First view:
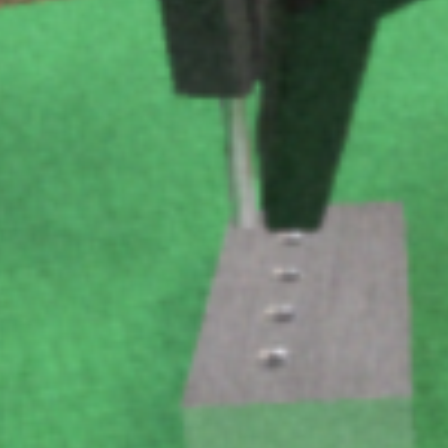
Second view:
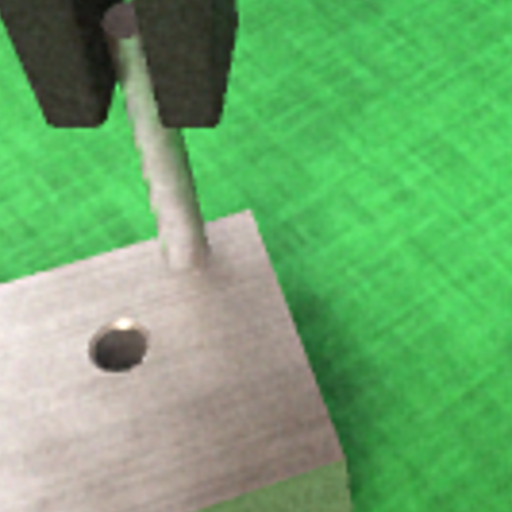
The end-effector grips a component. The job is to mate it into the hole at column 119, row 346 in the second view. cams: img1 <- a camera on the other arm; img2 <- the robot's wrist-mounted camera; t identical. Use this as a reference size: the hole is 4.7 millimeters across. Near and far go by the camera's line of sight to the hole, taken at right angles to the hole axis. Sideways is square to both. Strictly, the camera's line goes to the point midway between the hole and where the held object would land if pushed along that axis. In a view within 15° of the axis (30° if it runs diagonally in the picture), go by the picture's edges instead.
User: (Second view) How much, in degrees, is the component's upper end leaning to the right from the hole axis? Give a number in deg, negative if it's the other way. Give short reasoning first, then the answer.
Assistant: Bottom at (186, 251)
30 mm back along its center line: (129, 20)
If it were straight, that would be at (131, 16)
The difference has a component of 2.7 px to the left
At about 13.0 px/mm, that's 2.7 / 13.0 = 0.2 mm
Its upper end leans asin(0.2 / 30) = 0° that way
Answer: 0
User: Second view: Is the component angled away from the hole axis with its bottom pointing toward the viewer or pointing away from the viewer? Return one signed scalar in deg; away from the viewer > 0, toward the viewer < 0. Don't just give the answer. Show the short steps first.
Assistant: If it were straight, the component would be seen about 39° from end-on
It's seen about 38° from end-on
Its upper end leans 39 - 38 = 1° toward the viewer, so its bottom points away from the viewer
Answer: 1
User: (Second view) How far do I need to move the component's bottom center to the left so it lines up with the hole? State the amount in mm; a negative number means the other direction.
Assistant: 7.9
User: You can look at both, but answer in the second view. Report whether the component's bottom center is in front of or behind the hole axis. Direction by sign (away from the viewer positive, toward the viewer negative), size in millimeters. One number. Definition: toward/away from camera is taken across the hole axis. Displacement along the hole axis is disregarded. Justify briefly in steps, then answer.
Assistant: The second view: bottom at (186, 251), hole at (119, 346)
The first view: bottom at (244, 223), hole at (289, 240)
Let g be the gap along the axis, d the offset away from the second view's camera, and s the offset to the right in the second view
s ≈ 7.9 mm
In the second view it looks 6.3 mm out along the axis: 0.6 g + 0.8 d - 0.04 s = 6.3
In the first view it looks 3.4 mm out along the axis: 0.93 g + 0.04 d + 0.36 s = 3.4
Solving: g = 0.3 mm, d = 8.1 mm
Answer: 8.1
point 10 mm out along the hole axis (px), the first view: (284, 180)
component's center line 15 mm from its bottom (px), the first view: (236, 137)
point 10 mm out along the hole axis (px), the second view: (98, 277)
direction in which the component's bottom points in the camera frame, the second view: [-0.02, 0.67, 0.75]
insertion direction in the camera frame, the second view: [-0.02, 0.68, 0.74]
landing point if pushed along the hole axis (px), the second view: (187, 252)
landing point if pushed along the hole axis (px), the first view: (244, 224)
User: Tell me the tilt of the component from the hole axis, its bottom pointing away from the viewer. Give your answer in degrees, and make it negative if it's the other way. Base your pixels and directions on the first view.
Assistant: 1
